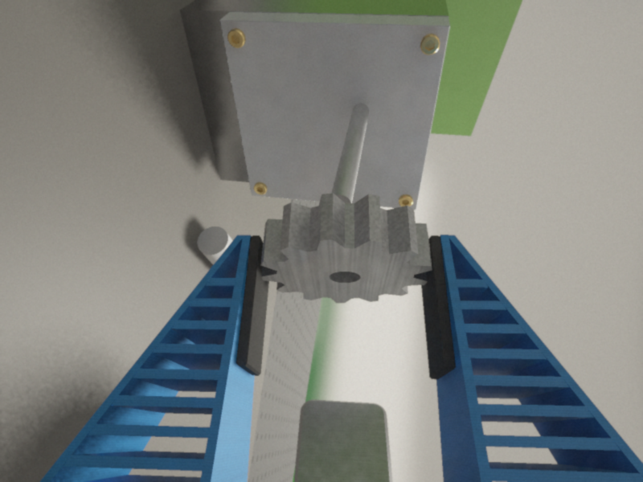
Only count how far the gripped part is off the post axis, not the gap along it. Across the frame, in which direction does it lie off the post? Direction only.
right
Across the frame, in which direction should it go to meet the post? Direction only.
left
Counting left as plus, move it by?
3.0 mm
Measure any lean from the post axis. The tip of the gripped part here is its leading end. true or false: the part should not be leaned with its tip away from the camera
false
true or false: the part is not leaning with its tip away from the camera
true
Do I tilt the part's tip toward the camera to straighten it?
No.
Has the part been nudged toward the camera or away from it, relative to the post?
Toward it
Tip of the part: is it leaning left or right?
Left.
